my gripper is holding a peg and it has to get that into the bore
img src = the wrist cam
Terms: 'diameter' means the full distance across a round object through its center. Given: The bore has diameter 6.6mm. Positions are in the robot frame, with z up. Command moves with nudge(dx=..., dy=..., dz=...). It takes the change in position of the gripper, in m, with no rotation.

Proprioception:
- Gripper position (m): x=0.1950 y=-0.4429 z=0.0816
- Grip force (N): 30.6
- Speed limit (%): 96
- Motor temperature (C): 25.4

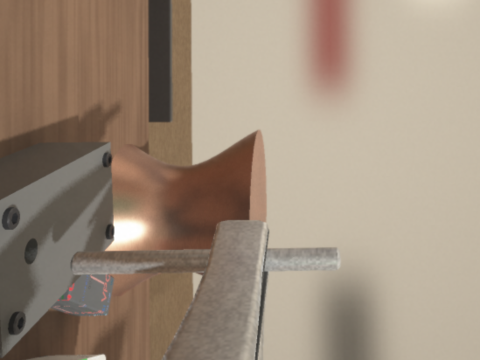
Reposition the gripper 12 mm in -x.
nudge(dx=-0.0120, dy=0.0000, dz=0.0000)
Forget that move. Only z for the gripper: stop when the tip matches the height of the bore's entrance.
nudge(dx=0.0000, dy=0.0000, dz=-0.0117)
